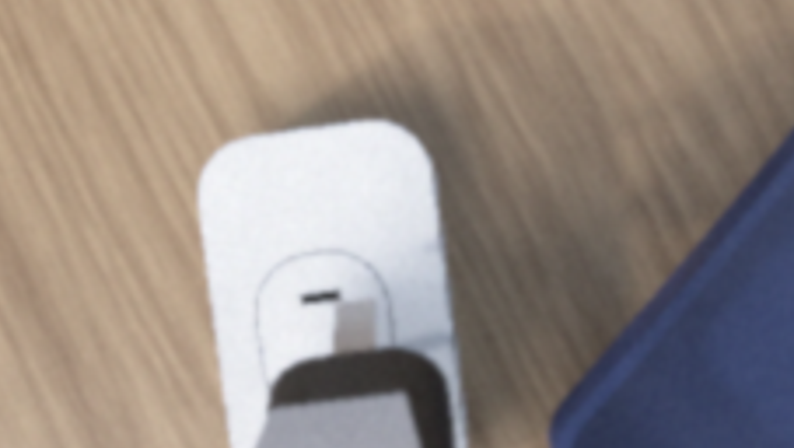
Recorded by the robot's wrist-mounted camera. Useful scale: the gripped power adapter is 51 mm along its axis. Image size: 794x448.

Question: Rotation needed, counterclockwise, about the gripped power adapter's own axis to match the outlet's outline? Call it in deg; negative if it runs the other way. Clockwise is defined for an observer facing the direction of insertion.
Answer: 0
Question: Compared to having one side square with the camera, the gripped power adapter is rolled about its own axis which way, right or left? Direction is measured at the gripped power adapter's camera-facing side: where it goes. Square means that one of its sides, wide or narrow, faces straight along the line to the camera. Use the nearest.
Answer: Left
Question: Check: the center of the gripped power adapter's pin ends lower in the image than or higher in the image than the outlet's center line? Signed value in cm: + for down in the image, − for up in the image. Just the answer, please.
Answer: -0.06
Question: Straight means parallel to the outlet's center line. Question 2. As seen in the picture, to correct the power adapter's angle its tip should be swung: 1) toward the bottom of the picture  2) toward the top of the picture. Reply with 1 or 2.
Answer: 1
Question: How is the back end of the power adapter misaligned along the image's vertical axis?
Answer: Tilted down
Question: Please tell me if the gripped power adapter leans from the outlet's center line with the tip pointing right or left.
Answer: Left
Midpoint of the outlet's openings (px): (325, 336)
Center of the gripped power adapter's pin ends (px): (361, 336)
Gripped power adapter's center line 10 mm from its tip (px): (361, 374)
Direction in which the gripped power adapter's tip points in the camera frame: [0.00, -0.52, 0.85]
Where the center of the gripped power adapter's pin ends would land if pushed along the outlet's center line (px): (364, 332)
